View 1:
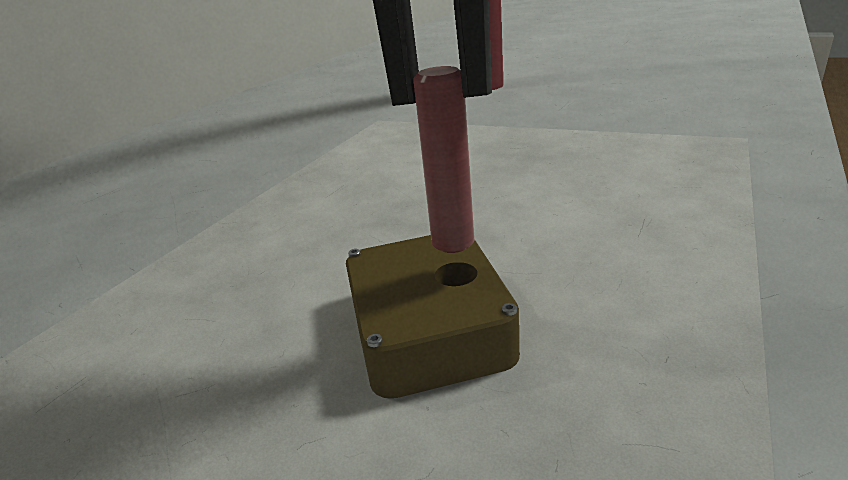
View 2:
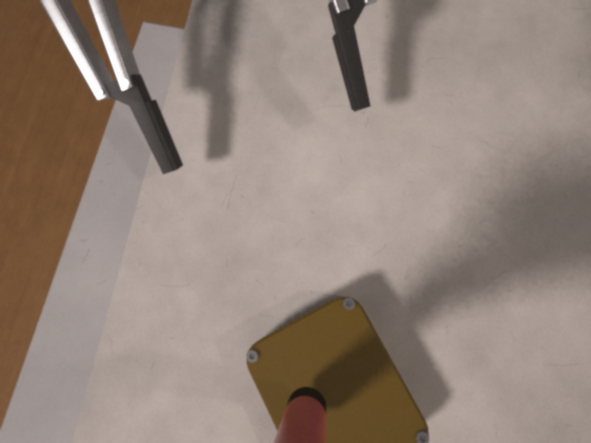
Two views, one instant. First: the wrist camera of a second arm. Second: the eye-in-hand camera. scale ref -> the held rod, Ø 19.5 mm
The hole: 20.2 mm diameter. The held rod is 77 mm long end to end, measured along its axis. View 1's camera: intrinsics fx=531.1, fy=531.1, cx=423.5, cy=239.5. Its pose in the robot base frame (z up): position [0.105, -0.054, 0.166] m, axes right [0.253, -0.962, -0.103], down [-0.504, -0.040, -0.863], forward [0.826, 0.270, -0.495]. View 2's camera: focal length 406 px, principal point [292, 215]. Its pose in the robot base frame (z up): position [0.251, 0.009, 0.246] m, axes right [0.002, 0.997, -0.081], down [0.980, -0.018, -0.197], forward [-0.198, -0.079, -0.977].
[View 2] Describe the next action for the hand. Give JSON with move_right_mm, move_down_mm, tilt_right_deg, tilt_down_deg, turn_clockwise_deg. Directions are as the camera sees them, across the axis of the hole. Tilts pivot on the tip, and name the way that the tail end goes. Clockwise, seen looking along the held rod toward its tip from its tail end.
{"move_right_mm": 0.0, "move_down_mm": -0.1, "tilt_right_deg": 0, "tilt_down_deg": 0, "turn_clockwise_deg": 0}
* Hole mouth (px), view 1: [455, 273]
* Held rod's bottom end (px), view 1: [453, 244]
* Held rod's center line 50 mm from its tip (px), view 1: [443, 138]
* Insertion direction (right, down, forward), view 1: [0.10, 0.86, 0.50]
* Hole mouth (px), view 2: [306, 408]
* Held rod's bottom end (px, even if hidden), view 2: [305, 417]
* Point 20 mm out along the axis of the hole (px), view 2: [304, 419]
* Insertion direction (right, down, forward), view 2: [0.08, 0.20, 0.98]
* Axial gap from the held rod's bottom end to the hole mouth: 16 mm
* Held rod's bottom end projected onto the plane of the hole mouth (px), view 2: [306, 408]
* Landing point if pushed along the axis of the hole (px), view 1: [455, 273]
